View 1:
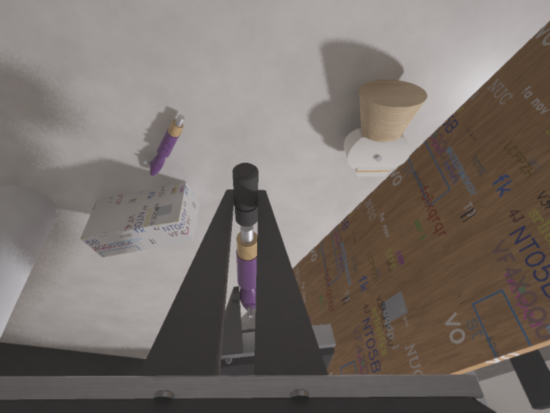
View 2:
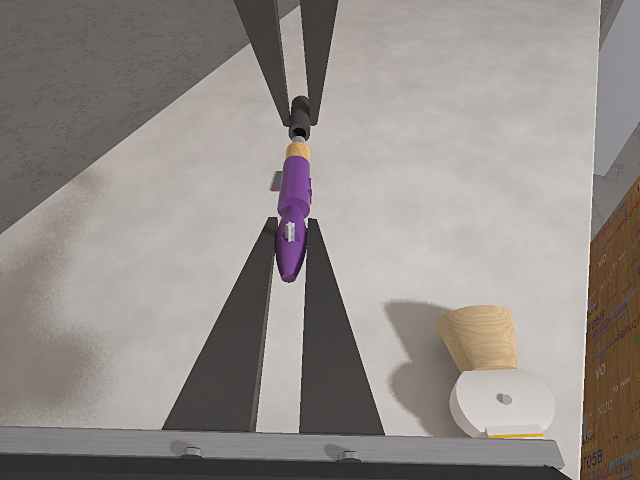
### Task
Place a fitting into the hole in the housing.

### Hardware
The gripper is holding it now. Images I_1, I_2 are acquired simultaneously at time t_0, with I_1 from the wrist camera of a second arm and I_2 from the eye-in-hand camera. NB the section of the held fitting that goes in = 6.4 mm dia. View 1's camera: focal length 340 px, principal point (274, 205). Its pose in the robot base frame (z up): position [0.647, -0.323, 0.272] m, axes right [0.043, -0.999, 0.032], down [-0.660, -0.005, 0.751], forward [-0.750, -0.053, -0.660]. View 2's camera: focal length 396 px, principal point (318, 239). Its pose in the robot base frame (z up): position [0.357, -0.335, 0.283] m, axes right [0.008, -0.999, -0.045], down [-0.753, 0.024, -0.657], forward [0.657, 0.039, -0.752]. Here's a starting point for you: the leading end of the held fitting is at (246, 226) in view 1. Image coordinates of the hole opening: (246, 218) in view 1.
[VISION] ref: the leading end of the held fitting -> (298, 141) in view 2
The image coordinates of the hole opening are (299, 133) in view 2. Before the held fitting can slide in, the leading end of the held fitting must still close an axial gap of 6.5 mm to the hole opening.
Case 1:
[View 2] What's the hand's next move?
It's lined up and straight, so push it straight in.

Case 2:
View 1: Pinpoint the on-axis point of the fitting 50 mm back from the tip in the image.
(248, 281)

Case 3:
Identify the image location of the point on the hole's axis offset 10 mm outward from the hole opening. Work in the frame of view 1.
(246, 231)

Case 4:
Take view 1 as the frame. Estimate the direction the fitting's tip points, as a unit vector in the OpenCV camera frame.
[0.04, -0.69, -0.73]

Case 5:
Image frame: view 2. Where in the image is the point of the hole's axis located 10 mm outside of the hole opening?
(298, 145)

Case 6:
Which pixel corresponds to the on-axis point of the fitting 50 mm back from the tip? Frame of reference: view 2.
(293, 212)

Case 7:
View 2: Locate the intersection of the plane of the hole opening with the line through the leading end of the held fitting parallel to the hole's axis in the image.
(299, 133)

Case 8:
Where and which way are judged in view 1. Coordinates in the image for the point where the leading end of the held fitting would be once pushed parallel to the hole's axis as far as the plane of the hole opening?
(246, 217)

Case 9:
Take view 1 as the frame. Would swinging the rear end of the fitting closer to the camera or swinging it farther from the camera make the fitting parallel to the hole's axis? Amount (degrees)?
0 degrees
